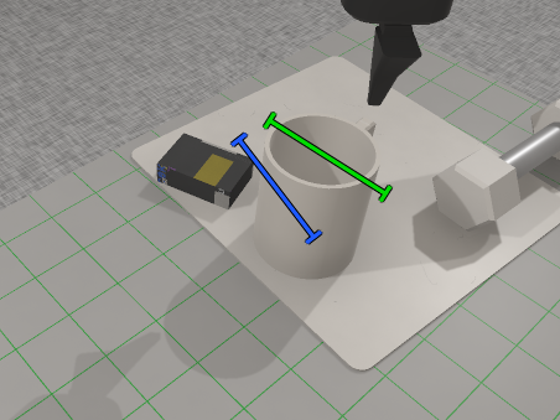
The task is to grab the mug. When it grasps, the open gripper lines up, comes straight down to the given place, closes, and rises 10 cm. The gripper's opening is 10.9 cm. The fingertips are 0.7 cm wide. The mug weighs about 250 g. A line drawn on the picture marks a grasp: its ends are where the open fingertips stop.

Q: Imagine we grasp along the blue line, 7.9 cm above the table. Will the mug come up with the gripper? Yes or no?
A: No
